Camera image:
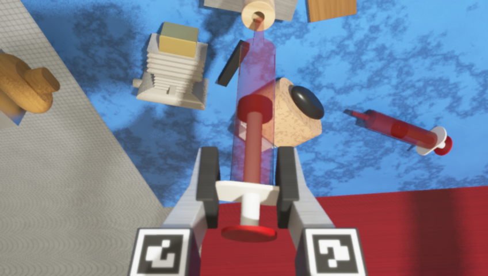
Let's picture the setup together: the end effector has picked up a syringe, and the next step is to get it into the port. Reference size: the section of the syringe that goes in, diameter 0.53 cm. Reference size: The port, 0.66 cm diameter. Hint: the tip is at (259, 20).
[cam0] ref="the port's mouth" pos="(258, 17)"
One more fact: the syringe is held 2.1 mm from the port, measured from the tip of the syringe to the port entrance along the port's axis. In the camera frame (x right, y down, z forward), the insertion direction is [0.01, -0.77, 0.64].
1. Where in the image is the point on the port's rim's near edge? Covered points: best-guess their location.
(258, 11)

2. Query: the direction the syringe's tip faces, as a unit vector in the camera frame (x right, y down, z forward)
[0.05, -0.88, 0.47]

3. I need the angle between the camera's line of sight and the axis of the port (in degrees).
32

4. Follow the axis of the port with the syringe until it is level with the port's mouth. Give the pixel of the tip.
(259, 18)

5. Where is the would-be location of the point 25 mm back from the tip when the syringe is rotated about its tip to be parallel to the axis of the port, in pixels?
(260, 51)

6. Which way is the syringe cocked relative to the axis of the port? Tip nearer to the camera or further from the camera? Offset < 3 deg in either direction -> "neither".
Nearer

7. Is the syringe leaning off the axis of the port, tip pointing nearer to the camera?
Yes

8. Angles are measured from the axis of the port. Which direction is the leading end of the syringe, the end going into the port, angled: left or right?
right

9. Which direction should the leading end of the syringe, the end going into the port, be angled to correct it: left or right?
left

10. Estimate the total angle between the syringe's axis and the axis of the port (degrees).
12
